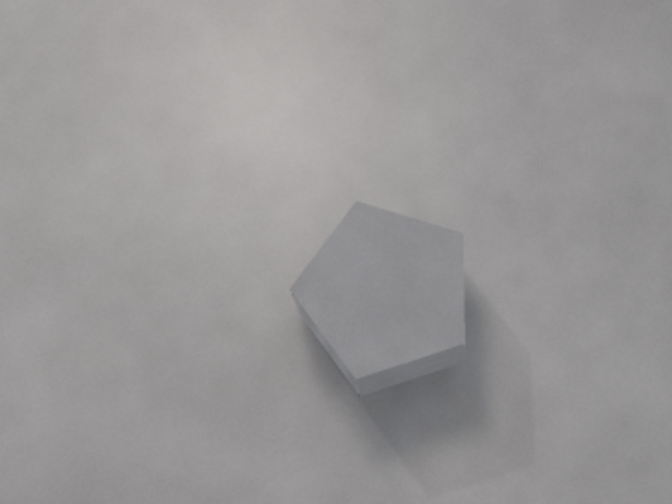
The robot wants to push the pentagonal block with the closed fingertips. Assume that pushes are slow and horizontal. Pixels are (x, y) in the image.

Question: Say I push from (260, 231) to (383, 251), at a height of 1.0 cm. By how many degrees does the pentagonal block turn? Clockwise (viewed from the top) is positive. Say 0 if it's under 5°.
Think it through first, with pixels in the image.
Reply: In the image, it goes mostly right.
The center of mass is at (386, 300). Projected to the push's height, it's at (386, 306).
The push's line passes above the center of mass.
Pushing right, above the center of mass, turns it clockwise.
Answer: 24
